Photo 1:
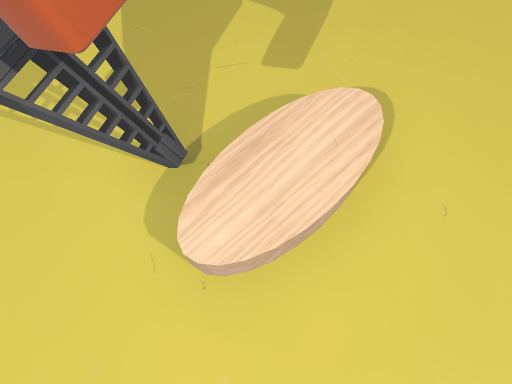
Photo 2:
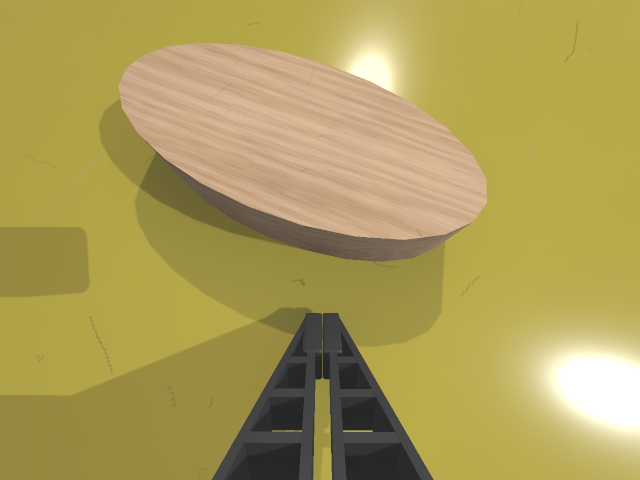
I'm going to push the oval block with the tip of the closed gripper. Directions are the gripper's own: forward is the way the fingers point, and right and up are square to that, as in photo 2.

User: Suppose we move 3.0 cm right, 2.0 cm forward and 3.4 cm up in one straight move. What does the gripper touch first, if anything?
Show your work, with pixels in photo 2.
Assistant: Path of the gripper's tip: (322, 325) to (393, 226)
Height above the table: 0.8 cm to 1.5 cm
After 3.1 cm, a finger hits the oval block at (382, 250).
Answer: The oval block

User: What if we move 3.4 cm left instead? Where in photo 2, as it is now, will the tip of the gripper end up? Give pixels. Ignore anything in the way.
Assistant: (235, 325)

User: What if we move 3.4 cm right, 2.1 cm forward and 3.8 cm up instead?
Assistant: (404, 217)

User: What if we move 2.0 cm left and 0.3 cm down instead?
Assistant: (273, 331)

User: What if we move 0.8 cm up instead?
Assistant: (322, 309)
